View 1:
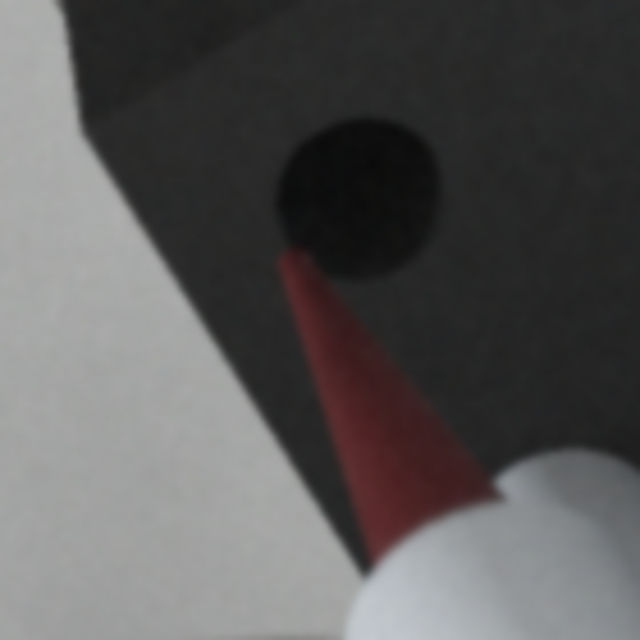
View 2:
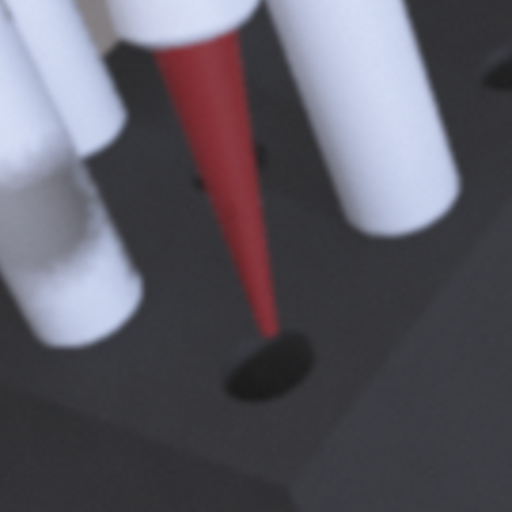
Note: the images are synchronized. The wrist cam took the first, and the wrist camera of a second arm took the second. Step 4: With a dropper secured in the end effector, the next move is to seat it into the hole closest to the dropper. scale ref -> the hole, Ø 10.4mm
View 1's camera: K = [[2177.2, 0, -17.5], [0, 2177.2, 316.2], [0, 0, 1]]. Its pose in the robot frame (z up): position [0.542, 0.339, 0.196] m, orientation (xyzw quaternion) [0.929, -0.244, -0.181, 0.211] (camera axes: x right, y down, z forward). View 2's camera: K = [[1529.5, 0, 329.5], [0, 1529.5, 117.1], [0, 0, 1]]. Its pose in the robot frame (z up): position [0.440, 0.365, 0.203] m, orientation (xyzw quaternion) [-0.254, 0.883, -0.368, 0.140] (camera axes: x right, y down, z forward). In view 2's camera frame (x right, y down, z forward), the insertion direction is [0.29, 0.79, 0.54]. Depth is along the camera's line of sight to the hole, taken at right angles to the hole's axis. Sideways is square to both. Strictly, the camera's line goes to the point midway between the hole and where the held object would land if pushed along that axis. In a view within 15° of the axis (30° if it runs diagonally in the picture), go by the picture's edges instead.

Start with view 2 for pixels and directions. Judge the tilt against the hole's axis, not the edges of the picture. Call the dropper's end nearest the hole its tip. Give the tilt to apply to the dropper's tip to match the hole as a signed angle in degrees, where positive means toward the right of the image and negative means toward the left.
+8°

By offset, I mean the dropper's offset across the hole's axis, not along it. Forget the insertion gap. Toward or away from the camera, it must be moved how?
Away from the camera

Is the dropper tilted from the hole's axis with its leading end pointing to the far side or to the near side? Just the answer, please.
Near side

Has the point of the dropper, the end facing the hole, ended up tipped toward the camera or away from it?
Toward the camera
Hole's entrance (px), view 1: (361, 200)
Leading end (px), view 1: (293, 261)
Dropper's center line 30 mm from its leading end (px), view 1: (462, 572)
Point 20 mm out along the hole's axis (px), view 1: (424, 319)
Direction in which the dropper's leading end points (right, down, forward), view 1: [-0.13, -0.49, 0.86]
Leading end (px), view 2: (269, 331)
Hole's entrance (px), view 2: (267, 365)
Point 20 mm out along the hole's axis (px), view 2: (203, 219)
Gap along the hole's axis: 8.1 mm
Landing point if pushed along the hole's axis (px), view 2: (294, 389)
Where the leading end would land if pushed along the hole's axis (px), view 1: (275, 216)
